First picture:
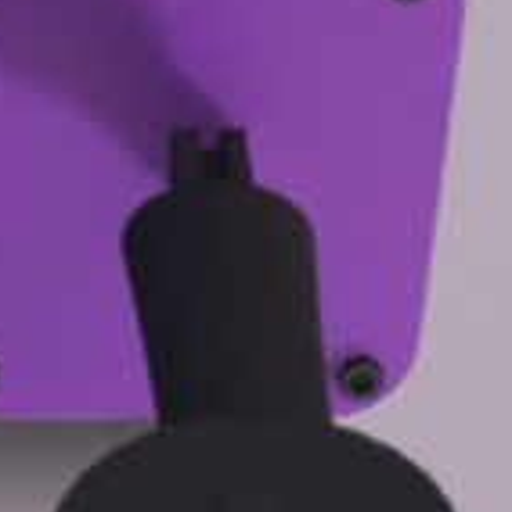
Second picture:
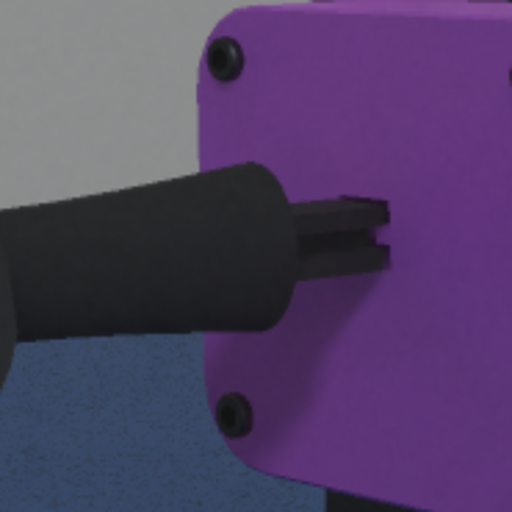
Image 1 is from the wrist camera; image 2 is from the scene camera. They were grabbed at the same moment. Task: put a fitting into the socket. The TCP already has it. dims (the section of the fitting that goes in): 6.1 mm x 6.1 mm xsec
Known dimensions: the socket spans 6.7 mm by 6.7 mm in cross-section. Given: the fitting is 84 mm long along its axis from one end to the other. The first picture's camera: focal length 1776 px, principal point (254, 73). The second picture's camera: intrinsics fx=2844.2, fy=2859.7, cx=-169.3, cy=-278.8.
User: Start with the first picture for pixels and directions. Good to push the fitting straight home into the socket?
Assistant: Yes. It's lined up and straight, so slide it straight in.
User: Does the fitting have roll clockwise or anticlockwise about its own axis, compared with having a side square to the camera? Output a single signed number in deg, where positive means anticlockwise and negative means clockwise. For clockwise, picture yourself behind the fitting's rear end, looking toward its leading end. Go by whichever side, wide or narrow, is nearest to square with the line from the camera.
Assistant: -13
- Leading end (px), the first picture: (206, 163)
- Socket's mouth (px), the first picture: (207, 162)
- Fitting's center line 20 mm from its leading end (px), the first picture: (224, 284)
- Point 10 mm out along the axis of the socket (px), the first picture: (215, 219)
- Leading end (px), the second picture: (360, 233)
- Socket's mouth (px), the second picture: (365, 232)
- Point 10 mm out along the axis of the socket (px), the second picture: (288, 241)
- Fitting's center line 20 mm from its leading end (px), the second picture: (204, 252)
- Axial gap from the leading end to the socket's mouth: 0.4 mm
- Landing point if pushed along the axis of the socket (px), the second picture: (364, 233)
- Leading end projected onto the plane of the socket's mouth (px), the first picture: (205, 161)
